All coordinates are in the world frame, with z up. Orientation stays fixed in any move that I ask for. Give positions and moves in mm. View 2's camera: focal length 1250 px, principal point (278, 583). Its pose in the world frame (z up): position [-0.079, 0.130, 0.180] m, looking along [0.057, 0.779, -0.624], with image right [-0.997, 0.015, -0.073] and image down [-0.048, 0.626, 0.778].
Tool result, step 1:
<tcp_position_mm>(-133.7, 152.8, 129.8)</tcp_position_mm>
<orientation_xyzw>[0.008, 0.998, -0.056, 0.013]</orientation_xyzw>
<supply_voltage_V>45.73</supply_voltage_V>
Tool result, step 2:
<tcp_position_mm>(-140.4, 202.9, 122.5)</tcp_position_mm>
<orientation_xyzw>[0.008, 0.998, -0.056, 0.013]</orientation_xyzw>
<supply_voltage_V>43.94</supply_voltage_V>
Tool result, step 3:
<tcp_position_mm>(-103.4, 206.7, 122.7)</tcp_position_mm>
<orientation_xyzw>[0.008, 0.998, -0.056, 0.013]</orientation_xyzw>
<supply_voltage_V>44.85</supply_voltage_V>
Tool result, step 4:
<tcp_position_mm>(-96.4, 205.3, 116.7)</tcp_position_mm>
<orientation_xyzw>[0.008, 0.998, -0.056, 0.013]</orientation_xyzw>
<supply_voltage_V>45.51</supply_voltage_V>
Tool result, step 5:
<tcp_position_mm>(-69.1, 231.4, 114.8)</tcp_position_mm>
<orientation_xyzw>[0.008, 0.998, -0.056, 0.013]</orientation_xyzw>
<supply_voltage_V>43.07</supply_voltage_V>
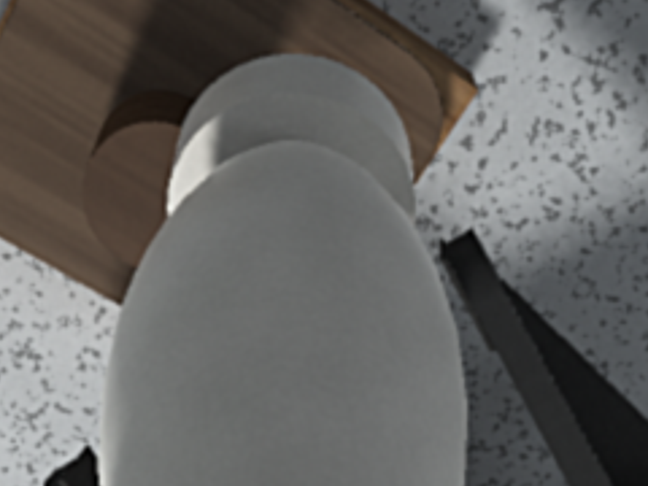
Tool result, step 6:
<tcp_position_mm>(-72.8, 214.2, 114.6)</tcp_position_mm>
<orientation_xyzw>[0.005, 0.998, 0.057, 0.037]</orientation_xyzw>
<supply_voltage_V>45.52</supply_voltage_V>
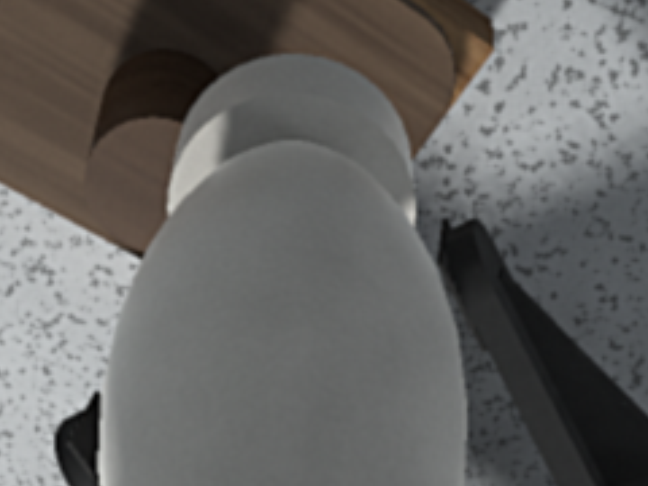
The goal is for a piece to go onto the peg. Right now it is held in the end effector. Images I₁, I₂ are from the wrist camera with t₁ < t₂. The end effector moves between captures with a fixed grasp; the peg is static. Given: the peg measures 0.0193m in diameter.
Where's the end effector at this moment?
(-72.8, 214.2, 114.6)

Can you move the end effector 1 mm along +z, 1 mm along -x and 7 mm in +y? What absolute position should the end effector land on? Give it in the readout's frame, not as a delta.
(-73.8, 221.2, 115.6)

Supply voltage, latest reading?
45.52 V

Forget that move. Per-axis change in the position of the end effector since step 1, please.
(60.9, 61.4, -15.2)
